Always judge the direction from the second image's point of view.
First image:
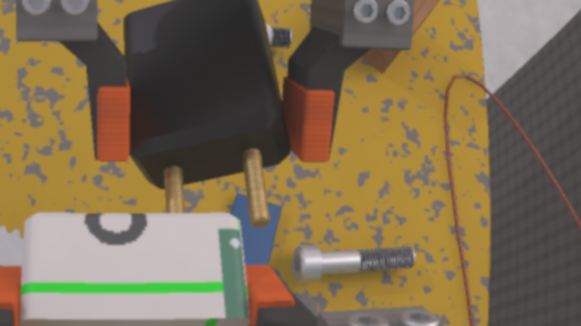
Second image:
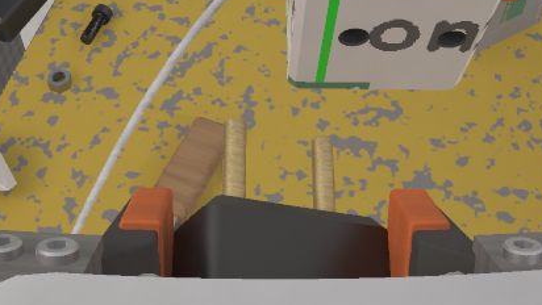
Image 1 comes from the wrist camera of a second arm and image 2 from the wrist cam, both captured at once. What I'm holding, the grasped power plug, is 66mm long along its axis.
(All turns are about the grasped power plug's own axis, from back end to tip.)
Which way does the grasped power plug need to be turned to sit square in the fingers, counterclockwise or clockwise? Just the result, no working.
counterclockwise
